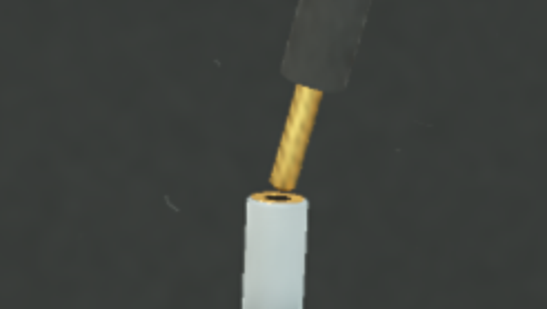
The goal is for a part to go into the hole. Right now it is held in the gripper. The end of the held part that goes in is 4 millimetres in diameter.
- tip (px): x=281, y=187
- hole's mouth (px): x=277, y=198
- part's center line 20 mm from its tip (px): x=316, y=66
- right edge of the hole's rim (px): x=291, y=198
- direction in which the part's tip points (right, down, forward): [-0.25, 0.92, 0.29]
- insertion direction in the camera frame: [-0.05, 1.00, 0.08]

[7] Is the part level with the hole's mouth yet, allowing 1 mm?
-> yes
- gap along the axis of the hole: 0.9 mm
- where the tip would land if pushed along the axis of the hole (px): x=281, y=193

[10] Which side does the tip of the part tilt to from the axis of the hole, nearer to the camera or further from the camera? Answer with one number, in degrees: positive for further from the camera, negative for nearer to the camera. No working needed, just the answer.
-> 12

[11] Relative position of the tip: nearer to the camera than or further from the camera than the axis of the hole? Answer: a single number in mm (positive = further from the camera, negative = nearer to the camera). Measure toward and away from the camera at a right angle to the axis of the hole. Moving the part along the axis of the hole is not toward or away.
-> 4.0

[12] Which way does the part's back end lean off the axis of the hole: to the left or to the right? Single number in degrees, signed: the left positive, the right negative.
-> -12

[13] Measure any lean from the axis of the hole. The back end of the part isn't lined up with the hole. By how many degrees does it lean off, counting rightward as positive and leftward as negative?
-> +12°
